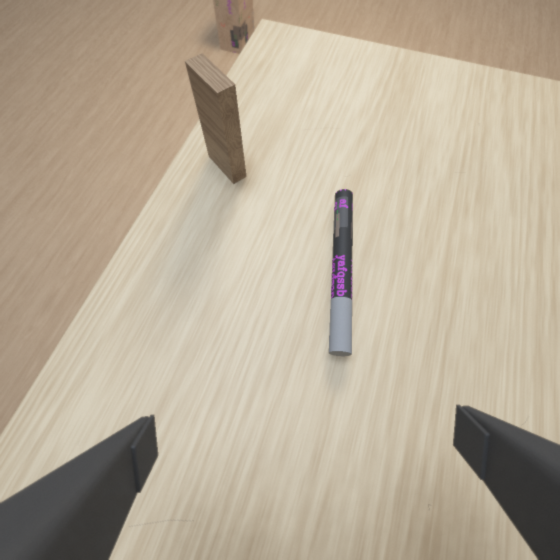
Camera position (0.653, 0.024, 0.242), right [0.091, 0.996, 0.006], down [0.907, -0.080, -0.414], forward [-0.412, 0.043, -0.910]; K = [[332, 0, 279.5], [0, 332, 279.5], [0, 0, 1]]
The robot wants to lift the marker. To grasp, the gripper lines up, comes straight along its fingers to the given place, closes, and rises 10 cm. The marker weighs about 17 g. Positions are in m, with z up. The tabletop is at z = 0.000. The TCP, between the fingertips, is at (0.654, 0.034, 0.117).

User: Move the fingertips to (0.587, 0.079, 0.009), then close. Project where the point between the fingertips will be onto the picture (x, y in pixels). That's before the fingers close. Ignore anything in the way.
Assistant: (344, 324)

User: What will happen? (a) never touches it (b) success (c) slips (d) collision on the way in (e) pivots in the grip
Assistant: b
